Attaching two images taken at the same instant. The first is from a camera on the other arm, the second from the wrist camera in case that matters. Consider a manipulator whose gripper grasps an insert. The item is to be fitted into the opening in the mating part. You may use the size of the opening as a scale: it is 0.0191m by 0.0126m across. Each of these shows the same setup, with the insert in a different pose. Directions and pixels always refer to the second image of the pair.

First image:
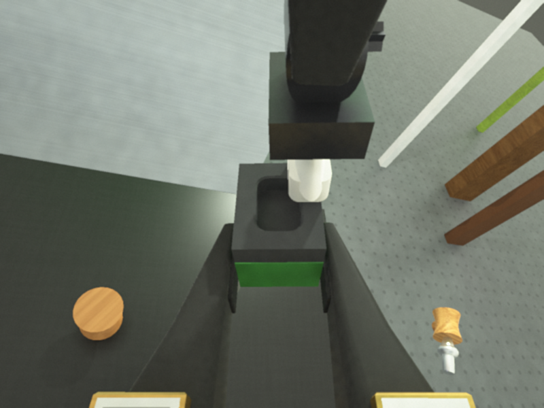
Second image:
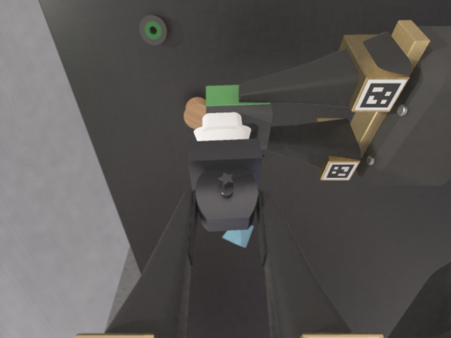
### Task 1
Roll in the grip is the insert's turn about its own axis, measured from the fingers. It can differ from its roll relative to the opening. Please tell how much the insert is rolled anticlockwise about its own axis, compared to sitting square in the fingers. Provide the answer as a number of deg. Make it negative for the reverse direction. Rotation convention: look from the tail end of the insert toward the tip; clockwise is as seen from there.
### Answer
0
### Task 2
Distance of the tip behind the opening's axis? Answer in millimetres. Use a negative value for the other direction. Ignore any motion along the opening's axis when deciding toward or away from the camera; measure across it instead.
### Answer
-9.2
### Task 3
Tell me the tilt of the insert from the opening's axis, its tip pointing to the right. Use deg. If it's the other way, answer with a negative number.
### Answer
0
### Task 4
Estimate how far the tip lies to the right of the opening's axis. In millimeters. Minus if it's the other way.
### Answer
-7.5
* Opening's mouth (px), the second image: [238, 134]

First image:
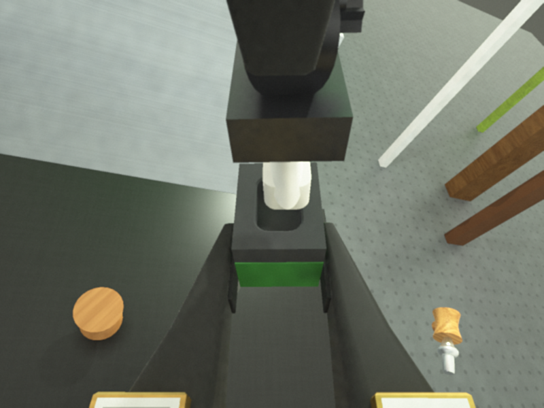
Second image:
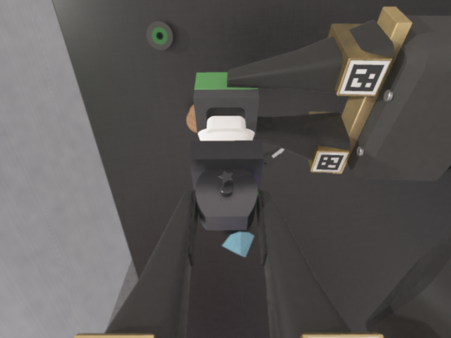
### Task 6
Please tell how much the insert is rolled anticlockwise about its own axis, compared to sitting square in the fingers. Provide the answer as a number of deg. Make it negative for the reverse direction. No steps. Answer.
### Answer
0
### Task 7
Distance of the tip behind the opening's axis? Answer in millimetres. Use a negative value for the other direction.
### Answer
-2.1
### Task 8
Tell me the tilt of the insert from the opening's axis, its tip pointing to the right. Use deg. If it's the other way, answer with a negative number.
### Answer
0
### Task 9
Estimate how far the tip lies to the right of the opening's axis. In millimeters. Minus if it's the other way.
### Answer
0.0
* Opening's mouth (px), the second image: [226, 118]

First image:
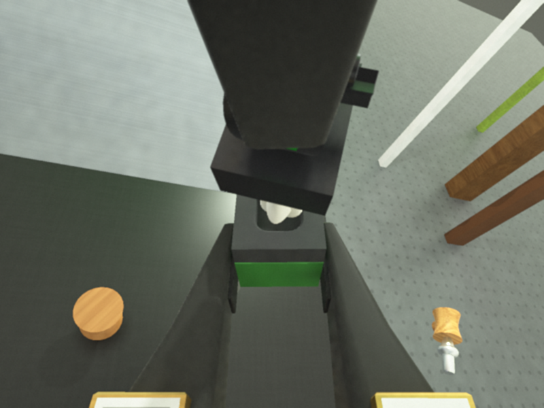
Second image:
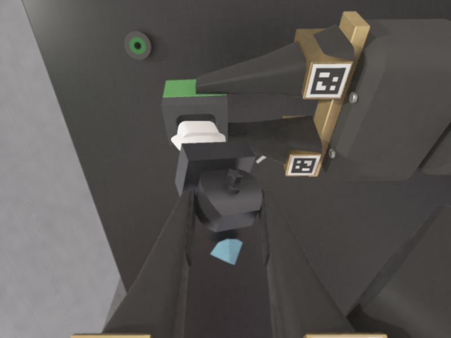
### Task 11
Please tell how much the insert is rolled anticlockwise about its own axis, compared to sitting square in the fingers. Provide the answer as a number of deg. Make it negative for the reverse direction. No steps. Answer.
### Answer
-15
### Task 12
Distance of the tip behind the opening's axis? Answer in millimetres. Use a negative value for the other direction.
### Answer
-2.3
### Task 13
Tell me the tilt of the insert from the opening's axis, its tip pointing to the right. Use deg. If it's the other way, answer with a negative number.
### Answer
-17
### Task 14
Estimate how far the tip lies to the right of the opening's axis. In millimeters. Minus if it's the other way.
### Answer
-0.5
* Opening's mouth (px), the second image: [196, 125]
